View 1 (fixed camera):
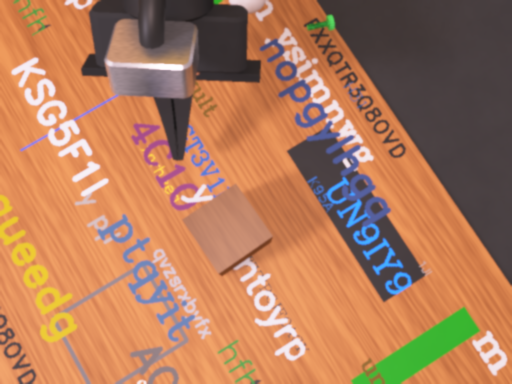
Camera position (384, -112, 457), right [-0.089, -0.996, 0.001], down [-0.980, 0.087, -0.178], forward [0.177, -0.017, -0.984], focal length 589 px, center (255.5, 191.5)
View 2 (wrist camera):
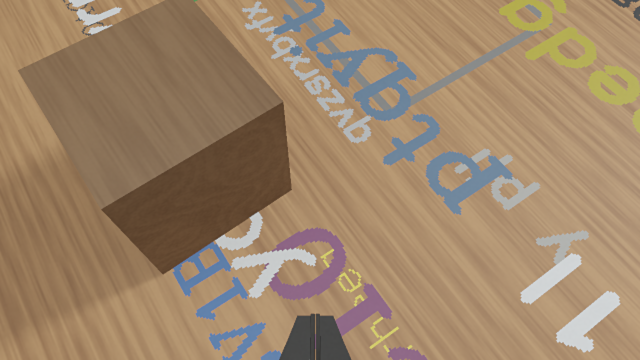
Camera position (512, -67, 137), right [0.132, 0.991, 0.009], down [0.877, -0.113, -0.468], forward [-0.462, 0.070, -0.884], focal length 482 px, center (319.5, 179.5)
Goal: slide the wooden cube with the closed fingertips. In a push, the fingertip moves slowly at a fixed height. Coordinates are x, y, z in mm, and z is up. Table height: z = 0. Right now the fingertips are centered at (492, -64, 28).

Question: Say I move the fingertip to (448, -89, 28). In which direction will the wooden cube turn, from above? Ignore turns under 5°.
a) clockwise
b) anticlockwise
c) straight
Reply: c

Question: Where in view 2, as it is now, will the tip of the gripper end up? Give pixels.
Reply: (198, 169)

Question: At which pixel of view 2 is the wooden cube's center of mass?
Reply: (173, 138)

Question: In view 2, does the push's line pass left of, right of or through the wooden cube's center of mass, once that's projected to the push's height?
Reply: Through it
